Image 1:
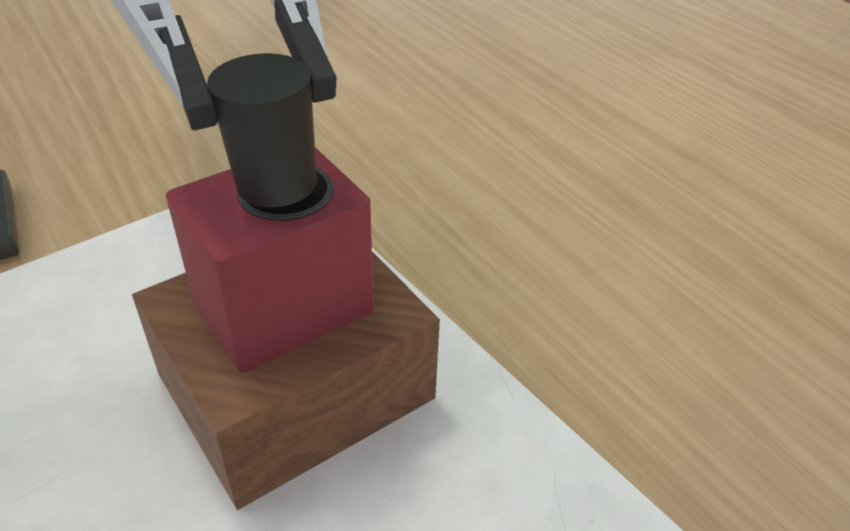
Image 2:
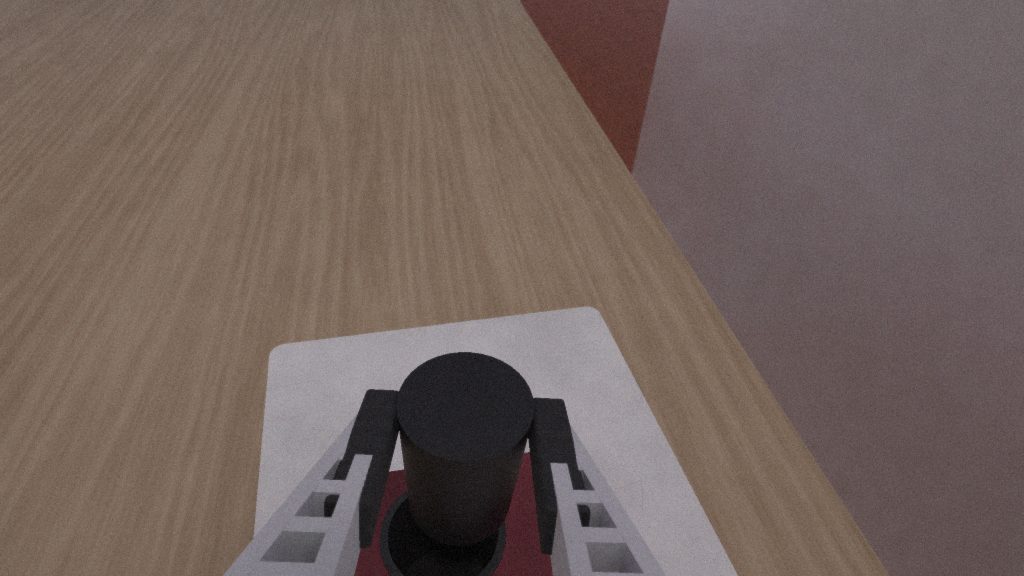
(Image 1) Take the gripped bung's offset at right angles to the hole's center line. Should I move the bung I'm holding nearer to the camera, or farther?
I should move it farther.
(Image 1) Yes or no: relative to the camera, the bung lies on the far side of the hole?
No
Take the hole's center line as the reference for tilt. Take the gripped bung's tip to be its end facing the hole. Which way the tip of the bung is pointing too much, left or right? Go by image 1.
It points too much to the right.
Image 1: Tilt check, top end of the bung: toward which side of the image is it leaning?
Left
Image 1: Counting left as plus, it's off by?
2.7 mm
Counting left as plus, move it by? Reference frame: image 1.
-2.7 mm
